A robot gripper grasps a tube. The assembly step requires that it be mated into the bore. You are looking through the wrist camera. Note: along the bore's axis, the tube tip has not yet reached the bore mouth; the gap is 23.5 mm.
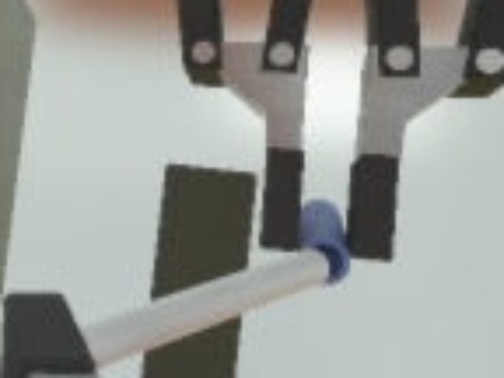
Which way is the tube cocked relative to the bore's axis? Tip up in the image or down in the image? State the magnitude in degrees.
0 degrees

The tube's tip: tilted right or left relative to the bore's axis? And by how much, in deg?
Right, 28 degrees

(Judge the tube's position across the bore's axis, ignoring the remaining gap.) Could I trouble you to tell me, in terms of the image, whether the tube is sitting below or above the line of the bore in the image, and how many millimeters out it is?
Above, 5.1 mm

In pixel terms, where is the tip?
(312,266)

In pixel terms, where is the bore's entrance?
(323,261)

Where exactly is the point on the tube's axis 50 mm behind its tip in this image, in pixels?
(129,332)

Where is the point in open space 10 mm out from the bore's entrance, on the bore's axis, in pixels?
(324,275)

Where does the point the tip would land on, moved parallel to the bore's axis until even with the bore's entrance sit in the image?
(310,235)
